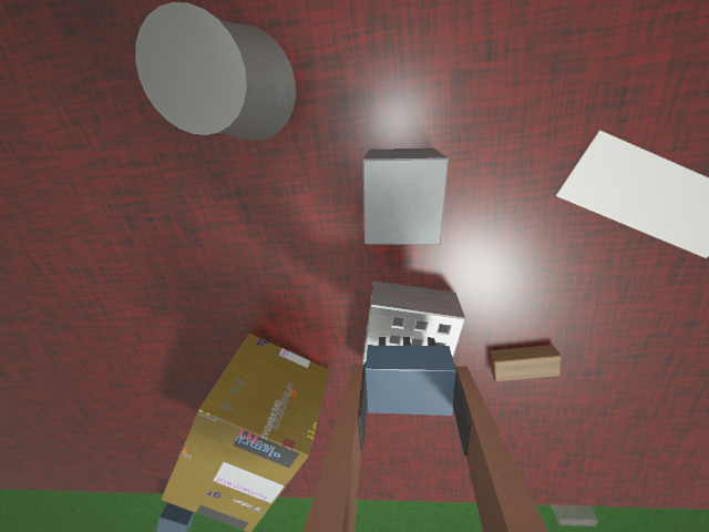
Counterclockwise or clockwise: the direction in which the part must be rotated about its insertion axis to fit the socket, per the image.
clockwise
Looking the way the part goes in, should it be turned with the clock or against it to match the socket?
With it
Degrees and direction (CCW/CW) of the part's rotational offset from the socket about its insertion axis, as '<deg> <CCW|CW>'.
9.6 CCW
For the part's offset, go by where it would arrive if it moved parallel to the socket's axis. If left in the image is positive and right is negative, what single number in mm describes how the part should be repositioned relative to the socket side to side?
-7 mm
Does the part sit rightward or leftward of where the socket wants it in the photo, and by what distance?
Leftward, 7 mm
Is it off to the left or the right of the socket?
left
